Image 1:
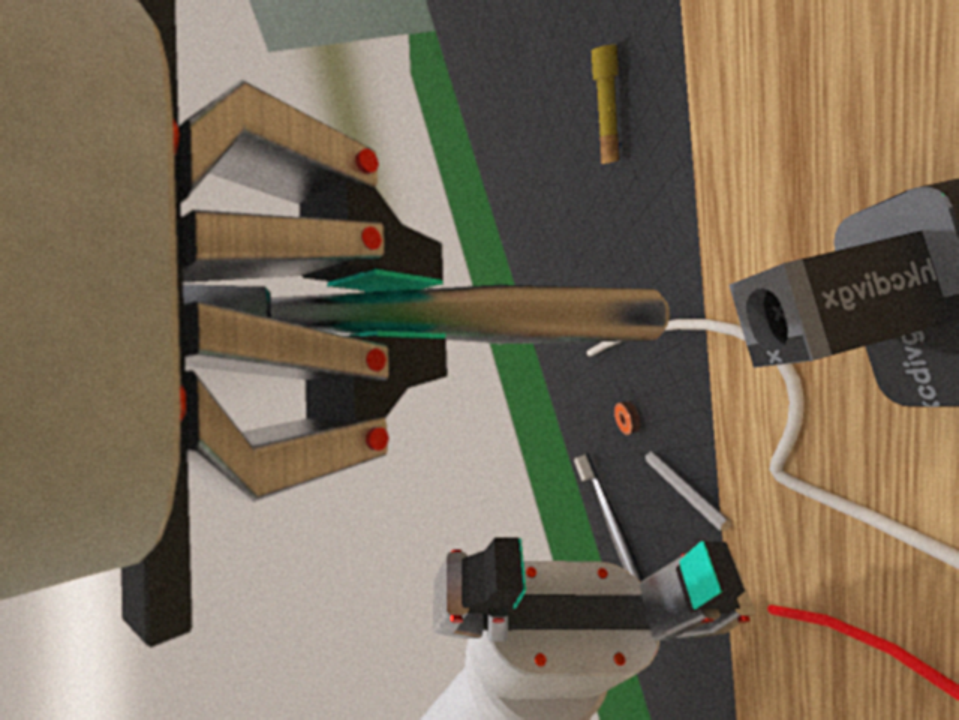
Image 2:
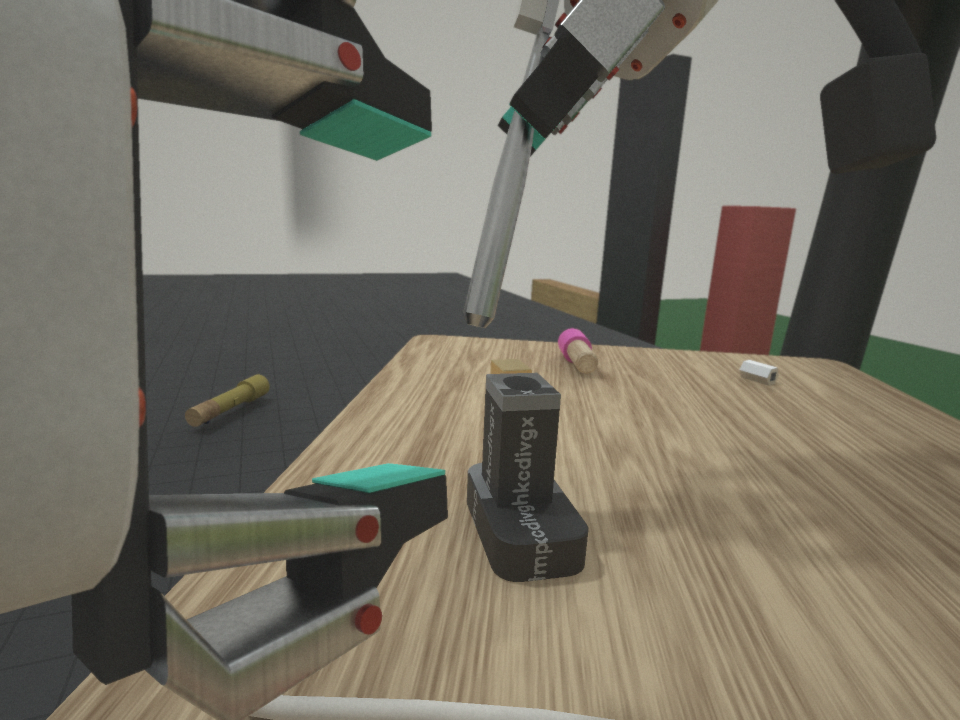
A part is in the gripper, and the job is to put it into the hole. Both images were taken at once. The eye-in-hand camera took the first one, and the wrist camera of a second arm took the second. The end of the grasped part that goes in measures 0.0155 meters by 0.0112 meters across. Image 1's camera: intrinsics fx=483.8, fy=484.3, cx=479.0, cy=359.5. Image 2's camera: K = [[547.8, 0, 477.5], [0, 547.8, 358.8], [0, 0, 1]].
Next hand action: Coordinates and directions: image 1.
Swing the part's back end 10.7 deg down in the image and 13.4 deg away from the camera, pivoting on its leading end. Turn it 5.4 deg counterclockwise, as seen from its back end. Shift the part 0.87 cm down in the image and 1.66 cm towards the camera. Then push it straight in.
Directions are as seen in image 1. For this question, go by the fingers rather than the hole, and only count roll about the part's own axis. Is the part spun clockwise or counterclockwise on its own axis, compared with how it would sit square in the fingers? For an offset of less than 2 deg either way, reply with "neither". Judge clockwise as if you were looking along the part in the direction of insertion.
neither
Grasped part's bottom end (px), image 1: (660, 315)
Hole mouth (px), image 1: (766, 319)
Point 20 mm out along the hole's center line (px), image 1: (701, 336)
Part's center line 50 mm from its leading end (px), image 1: (511, 314)
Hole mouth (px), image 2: (521, 383)
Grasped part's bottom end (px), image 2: (476, 325)
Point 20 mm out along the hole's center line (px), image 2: (525, 331)
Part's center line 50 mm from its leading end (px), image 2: (506, 194)
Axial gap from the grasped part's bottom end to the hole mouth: 2.00 cm
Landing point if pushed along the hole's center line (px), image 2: (474, 377)
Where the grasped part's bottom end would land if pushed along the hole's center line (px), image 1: (719, 300)
